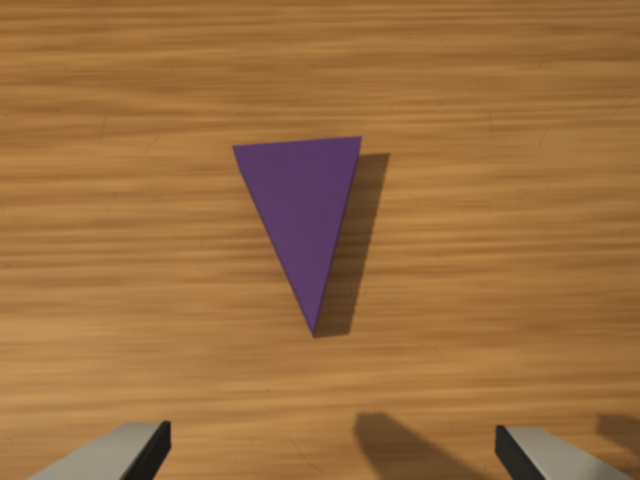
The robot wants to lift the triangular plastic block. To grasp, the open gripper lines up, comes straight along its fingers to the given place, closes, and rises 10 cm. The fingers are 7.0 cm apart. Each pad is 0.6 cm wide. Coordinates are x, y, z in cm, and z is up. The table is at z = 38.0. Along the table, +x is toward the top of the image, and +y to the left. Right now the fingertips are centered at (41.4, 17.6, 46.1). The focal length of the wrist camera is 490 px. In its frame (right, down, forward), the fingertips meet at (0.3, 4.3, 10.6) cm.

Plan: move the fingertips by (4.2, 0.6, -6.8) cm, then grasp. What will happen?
It's held firmly, and lifts cleanly.
